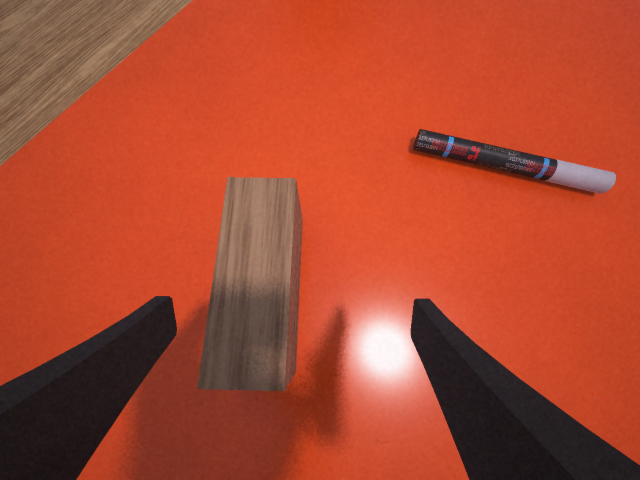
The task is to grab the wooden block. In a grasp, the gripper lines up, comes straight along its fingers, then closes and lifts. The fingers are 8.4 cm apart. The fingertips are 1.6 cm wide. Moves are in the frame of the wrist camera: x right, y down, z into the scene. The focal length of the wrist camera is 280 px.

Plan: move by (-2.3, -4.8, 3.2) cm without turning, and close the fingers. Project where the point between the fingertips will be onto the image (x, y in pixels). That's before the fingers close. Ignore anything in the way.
(250, 194)

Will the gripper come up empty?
Yes
